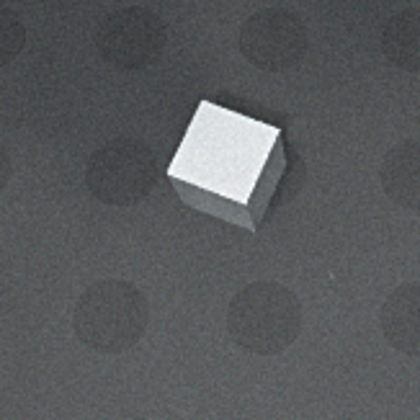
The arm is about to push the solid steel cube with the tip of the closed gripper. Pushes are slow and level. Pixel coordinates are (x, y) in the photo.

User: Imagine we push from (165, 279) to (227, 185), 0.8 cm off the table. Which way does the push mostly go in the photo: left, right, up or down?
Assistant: up

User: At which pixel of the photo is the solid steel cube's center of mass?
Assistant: (229, 168)

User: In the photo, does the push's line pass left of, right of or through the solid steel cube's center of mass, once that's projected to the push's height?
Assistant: Through it

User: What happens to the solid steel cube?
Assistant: It slides along with almost no turn.
